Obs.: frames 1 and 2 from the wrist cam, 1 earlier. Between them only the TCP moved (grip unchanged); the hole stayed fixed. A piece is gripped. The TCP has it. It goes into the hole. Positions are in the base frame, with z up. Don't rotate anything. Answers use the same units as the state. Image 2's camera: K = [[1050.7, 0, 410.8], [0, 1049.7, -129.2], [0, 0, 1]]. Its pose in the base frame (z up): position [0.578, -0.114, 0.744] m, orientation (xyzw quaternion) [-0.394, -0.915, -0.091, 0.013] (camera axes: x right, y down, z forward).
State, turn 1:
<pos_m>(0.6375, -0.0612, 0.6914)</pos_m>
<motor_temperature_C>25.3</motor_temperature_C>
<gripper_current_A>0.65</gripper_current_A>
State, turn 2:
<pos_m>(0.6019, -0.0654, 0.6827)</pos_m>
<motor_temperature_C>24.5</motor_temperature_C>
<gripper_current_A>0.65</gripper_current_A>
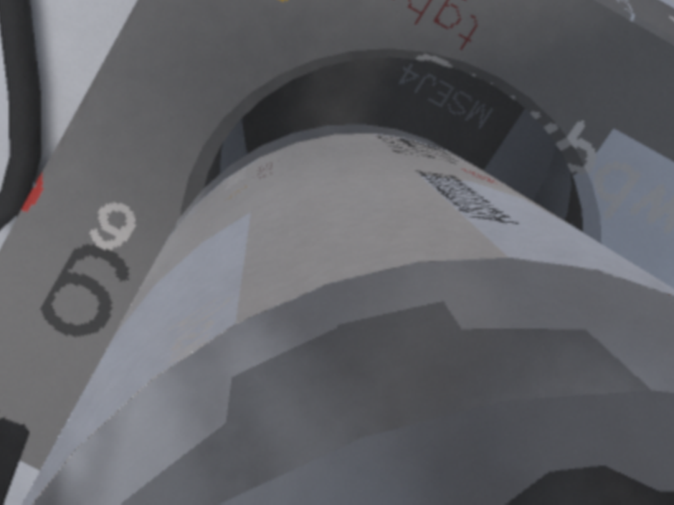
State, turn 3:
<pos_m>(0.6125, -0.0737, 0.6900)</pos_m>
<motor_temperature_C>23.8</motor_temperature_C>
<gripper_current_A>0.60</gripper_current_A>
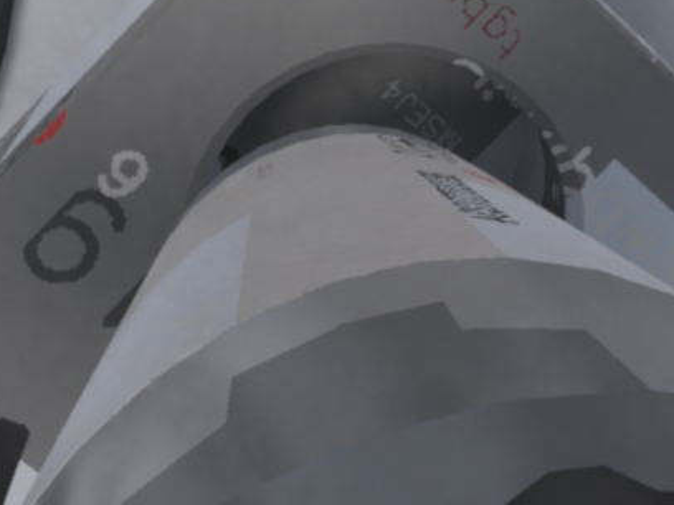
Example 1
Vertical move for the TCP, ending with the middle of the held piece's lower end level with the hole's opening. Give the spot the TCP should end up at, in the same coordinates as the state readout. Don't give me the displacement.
(0.6125, -0.0737, 0.6760)
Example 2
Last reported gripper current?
0.60 A
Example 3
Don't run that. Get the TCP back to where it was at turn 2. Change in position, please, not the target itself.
(-0.0106, 0.0083, -0.0073)
